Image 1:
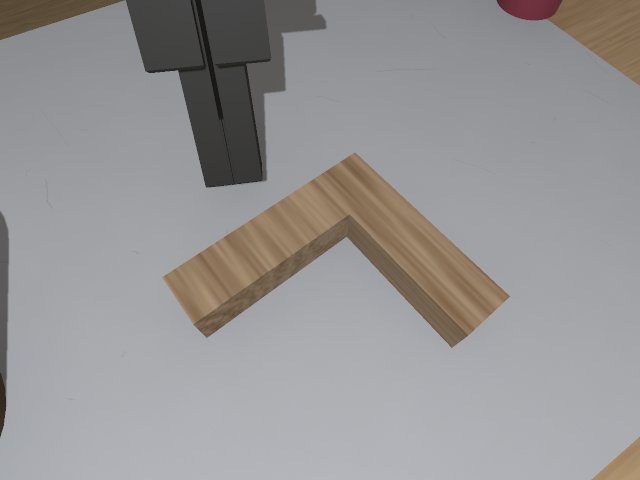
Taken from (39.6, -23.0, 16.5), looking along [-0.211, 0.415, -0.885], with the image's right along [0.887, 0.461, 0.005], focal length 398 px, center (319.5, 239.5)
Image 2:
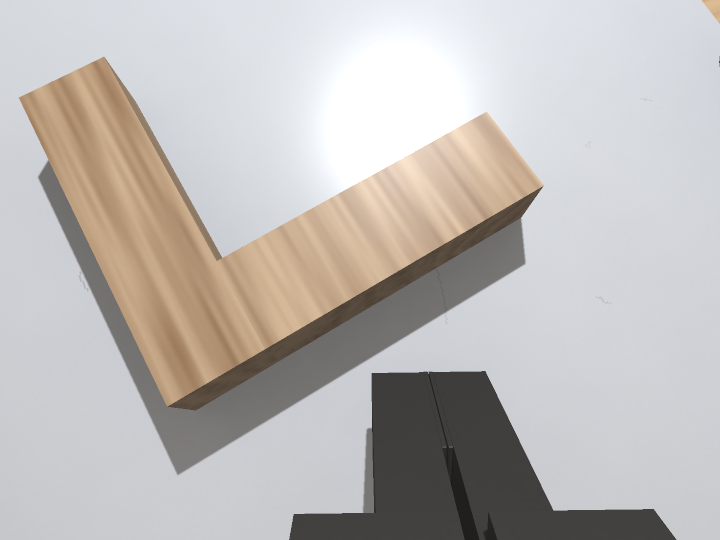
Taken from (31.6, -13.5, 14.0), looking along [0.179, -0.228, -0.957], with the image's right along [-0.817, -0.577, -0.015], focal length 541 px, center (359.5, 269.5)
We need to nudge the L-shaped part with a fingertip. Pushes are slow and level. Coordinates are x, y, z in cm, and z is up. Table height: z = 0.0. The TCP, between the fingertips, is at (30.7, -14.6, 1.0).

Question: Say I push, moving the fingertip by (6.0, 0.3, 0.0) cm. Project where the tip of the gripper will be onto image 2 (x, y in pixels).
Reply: (218, 277)

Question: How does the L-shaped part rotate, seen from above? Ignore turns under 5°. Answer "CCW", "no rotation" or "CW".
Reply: CW

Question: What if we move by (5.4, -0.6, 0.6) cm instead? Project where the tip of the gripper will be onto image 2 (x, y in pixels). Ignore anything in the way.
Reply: (255, 260)

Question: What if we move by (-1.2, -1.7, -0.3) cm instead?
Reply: (508, 382)

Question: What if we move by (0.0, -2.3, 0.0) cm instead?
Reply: (479, 333)

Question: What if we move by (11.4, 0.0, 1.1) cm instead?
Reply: (48, 139)
